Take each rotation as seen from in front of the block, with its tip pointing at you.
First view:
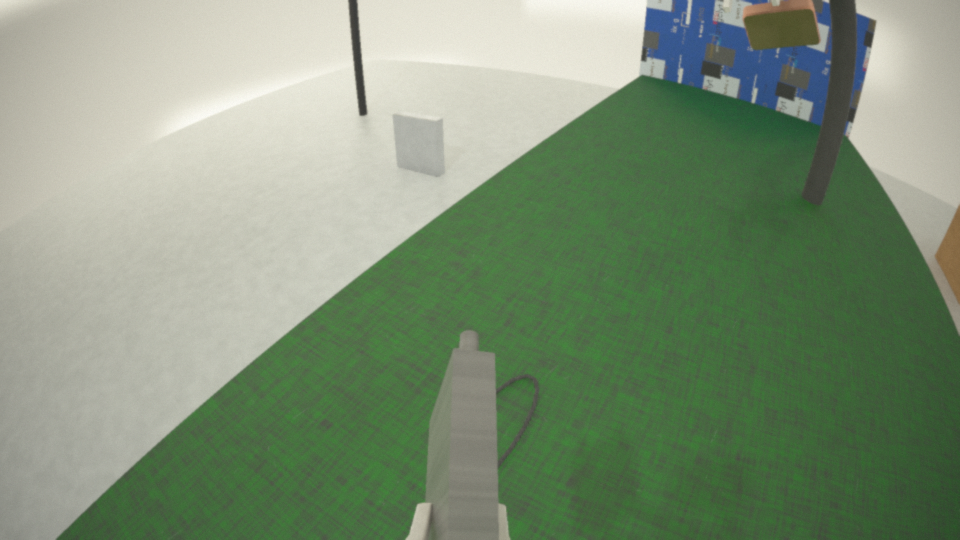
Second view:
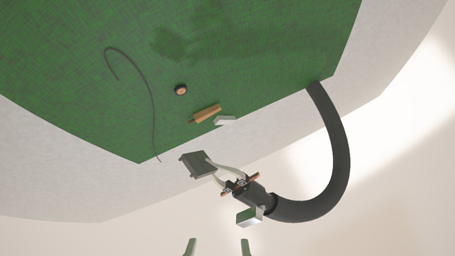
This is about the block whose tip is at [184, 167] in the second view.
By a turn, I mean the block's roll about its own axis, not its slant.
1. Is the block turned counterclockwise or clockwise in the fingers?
Counterclockwise
